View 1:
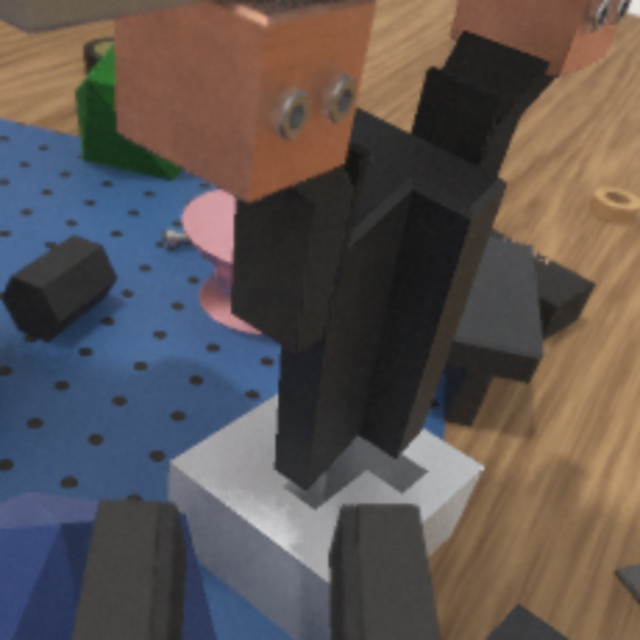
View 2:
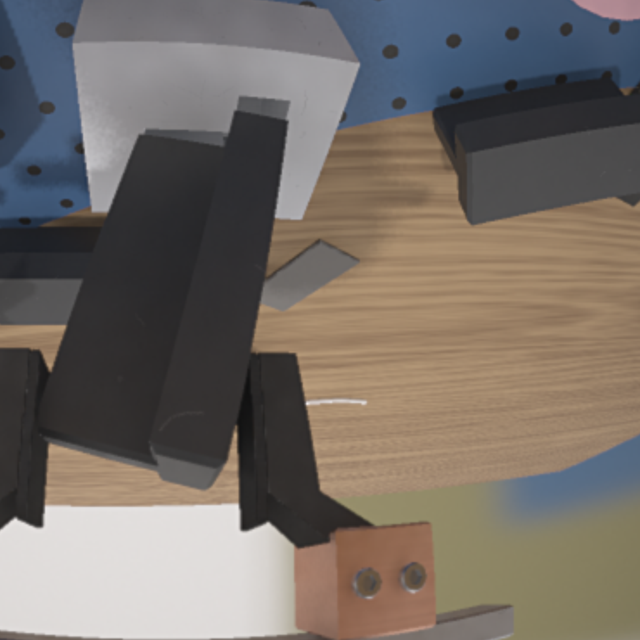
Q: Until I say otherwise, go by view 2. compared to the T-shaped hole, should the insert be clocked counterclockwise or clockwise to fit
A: clockwise

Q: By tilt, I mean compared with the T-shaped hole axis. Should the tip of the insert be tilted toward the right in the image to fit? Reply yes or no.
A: no

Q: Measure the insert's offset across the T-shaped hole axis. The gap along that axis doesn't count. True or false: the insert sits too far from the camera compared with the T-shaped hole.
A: False

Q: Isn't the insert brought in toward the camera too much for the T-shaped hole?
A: Yes

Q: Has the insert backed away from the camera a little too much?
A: No

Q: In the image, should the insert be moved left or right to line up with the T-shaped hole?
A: Right

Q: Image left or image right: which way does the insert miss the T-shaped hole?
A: Image left

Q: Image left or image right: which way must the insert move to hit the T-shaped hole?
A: Image right

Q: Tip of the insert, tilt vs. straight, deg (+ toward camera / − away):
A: 2°
